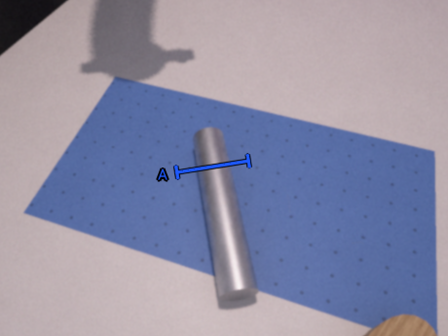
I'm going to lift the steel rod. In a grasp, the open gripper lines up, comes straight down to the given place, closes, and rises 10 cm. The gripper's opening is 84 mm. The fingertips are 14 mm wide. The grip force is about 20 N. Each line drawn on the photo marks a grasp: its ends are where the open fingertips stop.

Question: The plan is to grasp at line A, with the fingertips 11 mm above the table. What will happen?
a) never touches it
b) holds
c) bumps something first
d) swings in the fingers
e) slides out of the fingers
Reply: d
